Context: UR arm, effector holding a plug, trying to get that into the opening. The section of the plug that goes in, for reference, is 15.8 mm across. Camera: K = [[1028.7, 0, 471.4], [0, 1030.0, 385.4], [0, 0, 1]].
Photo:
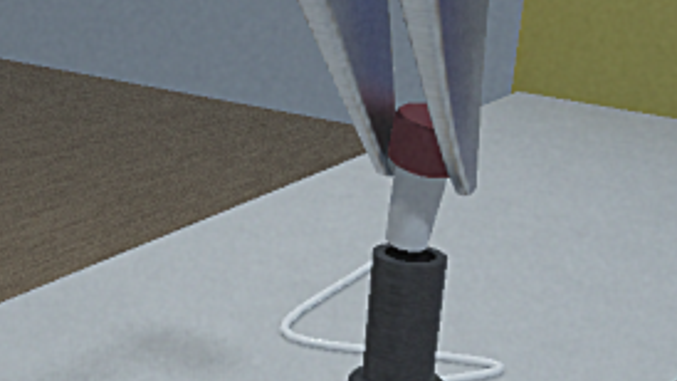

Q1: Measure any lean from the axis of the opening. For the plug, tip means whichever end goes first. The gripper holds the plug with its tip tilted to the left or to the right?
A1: The tip is tilted to the left.
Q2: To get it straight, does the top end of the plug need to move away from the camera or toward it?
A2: Away
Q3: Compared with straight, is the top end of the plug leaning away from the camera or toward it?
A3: Toward
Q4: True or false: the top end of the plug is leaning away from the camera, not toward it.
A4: False
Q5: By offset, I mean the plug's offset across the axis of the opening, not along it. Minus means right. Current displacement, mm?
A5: 1.6 mm
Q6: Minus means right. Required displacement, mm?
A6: -1.6 mm
